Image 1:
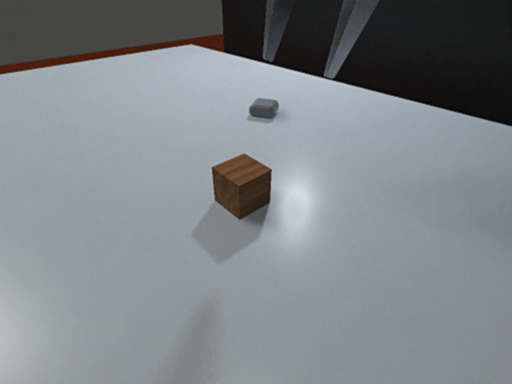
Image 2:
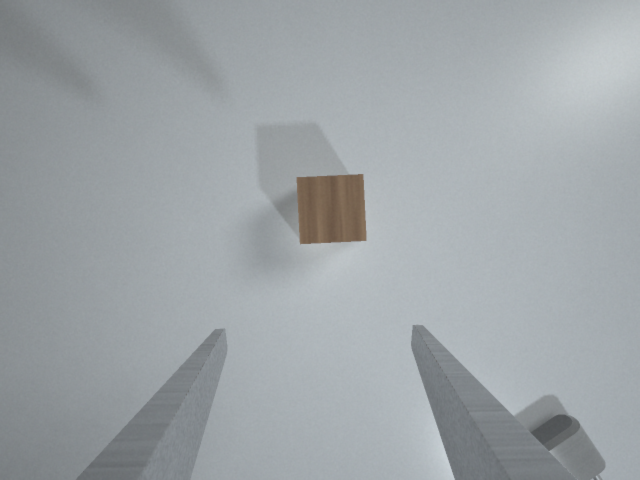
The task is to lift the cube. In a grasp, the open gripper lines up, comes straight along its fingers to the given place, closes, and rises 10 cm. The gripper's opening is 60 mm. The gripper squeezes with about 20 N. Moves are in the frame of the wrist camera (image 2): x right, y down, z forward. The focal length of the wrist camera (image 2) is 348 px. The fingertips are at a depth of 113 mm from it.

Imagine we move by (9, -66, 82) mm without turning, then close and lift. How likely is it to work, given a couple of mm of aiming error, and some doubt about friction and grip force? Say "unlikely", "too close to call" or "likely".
likely
